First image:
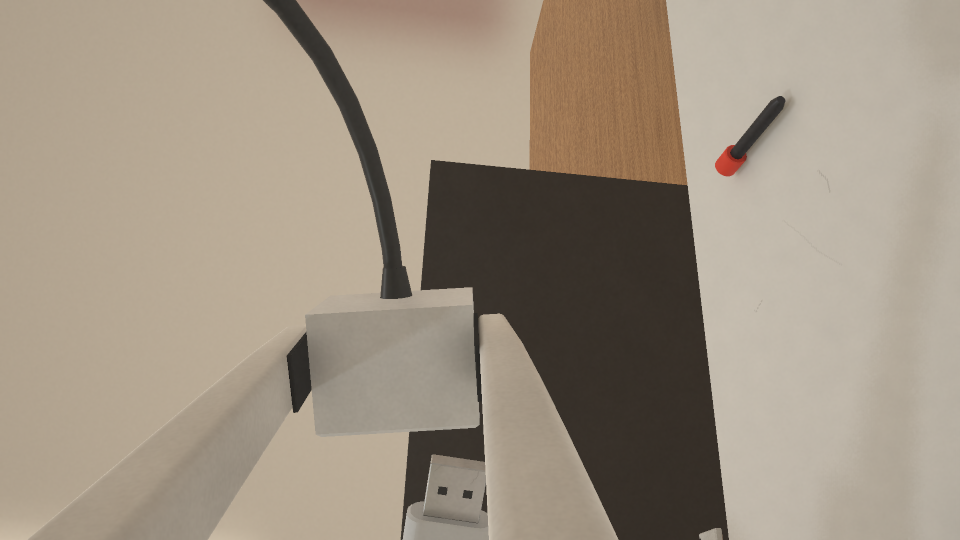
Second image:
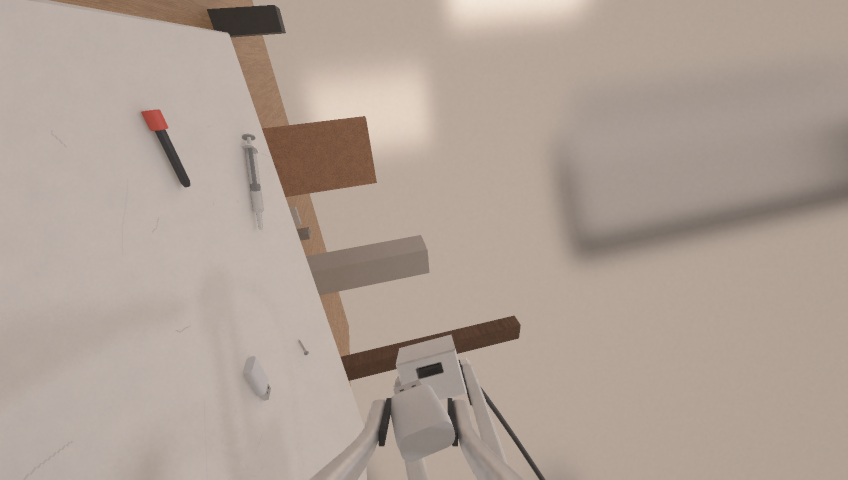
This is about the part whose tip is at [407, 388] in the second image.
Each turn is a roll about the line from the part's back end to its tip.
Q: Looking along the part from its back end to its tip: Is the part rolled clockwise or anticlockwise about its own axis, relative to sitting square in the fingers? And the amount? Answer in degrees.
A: 15° anticlockwise
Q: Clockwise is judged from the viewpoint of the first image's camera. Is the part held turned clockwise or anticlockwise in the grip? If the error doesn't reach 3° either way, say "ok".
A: clockwise
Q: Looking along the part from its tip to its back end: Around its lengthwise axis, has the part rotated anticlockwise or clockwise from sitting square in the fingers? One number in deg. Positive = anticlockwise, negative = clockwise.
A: -15
